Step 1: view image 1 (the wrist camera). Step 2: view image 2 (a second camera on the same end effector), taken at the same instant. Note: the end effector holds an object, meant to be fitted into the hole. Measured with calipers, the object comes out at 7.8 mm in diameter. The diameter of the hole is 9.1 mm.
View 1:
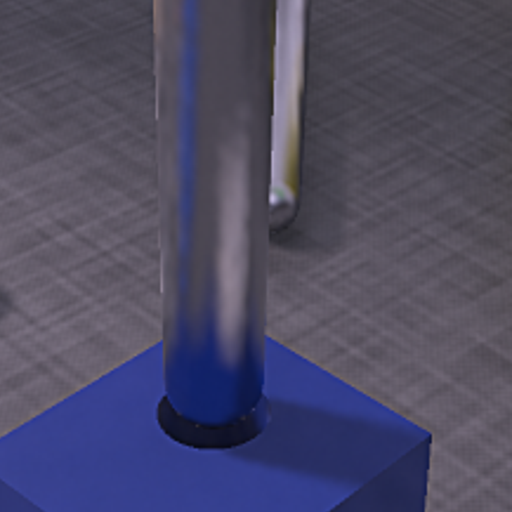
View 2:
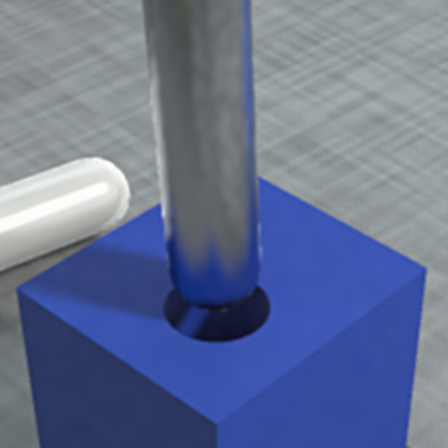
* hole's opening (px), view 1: (214, 411)
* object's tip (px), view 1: (213, 416)
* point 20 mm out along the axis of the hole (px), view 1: (204, 195)
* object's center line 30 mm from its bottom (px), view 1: (215, 66)
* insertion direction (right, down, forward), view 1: [-0.03, 0.71, 0.70]
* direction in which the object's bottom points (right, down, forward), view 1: [-0.07, 0.71, 0.70]
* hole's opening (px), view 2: (217, 307)
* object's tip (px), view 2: (217, 299)
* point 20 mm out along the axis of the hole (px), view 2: (213, 104)
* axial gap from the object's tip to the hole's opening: 0.2 mm
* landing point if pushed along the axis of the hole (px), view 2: (217, 301)
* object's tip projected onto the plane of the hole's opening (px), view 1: (213, 417)
